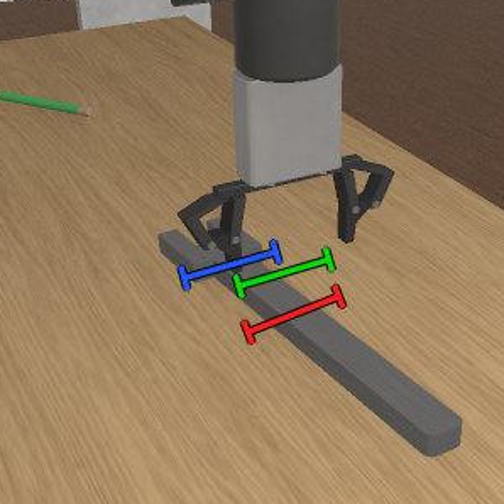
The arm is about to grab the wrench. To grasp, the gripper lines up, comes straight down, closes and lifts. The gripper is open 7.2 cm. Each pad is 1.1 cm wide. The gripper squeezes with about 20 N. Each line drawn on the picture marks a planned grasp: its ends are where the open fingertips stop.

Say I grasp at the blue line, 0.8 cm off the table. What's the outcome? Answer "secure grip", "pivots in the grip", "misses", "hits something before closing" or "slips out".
pivots in the grip
